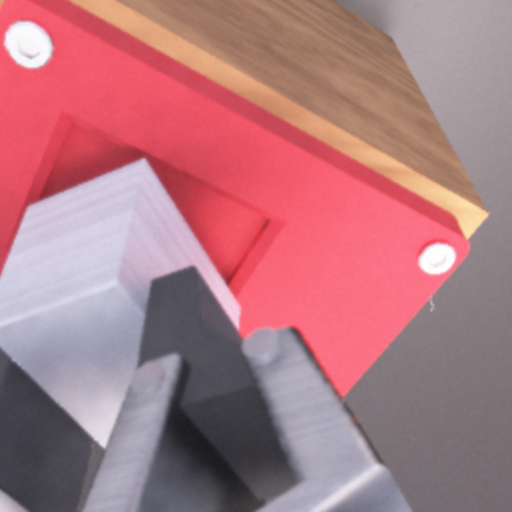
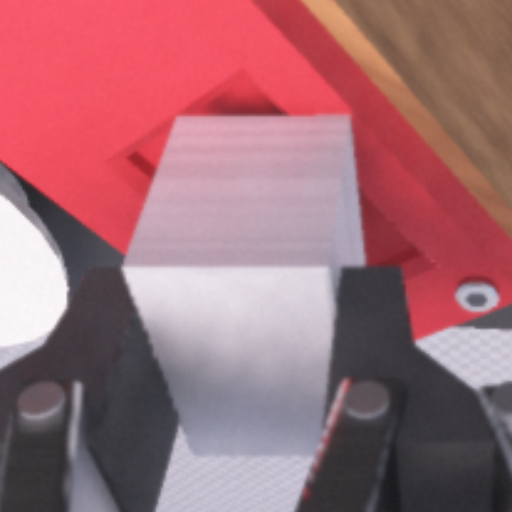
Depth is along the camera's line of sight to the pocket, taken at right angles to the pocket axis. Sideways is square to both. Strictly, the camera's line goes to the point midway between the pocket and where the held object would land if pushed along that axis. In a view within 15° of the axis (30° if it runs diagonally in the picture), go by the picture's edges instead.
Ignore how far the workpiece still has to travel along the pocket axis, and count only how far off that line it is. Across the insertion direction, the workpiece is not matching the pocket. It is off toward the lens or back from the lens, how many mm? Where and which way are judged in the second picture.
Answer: Toward the lens, 2.9 mm.

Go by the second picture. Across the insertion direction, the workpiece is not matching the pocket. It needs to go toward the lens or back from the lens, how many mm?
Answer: Back from the lens, 2.9 mm.

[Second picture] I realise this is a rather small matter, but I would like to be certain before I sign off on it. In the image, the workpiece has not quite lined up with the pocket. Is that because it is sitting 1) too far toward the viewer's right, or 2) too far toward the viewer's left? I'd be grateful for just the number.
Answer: 1

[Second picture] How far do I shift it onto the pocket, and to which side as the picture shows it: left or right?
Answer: 1.0 mm to the left

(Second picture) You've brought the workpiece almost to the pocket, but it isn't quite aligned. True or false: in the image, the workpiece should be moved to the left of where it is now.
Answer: True

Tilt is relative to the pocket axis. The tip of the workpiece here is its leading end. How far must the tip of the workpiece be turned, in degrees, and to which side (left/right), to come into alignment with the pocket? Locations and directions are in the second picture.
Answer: 4 degrees, right

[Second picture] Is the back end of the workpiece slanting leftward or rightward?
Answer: It slants rightward.

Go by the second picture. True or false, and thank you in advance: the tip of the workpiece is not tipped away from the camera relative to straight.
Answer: False

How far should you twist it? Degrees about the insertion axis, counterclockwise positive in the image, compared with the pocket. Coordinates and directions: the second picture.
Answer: +35

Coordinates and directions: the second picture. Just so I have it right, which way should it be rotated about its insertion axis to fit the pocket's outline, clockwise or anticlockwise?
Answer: Anticlockwise

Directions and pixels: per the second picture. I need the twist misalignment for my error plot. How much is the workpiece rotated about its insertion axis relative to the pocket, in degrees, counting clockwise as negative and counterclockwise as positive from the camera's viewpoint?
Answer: -35°
